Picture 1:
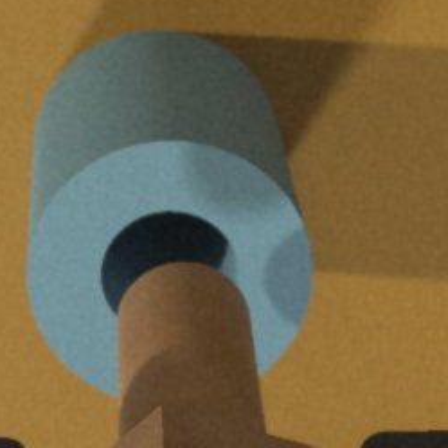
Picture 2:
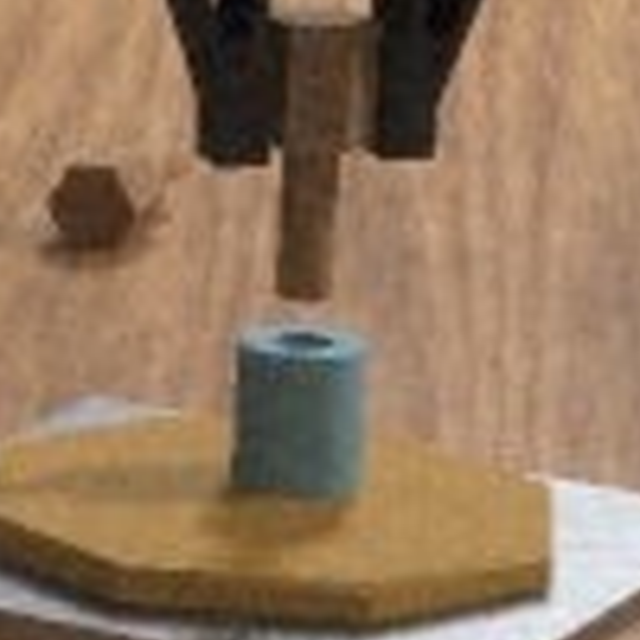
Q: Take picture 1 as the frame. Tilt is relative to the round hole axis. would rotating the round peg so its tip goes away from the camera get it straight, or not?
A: yes

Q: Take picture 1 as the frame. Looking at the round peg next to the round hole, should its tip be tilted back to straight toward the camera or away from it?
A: Its tip should be tilted back away from the camera.

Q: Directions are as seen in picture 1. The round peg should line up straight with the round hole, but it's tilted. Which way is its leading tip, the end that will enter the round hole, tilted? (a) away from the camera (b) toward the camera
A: b
